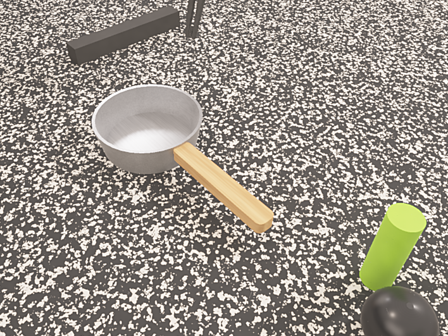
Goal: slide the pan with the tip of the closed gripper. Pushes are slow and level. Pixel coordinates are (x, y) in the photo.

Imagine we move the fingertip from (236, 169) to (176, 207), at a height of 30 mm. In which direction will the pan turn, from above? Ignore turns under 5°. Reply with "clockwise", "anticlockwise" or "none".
clockwise
